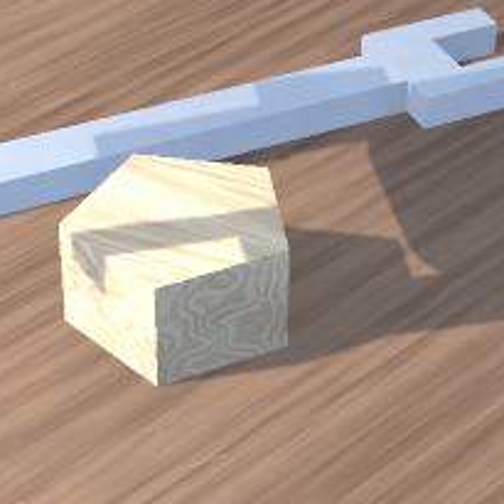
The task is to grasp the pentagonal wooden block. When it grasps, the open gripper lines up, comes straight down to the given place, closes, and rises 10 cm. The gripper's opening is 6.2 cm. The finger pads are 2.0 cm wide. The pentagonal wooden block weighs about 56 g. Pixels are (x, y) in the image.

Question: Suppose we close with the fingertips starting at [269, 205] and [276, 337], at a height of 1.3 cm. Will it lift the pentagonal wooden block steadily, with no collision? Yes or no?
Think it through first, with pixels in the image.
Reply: Way in: clear.
The fingers overlap it by 2.1 cm from their tips.
Width at the pads: 4.6 cm
Once gripped, the pads press on it about 20° from head-on.
Weight: about 56 g
Center of mass: [182, 263], 2.4 cm horizontally from the middle of where it's gripped
The pads can hold that.
Answer: Yes
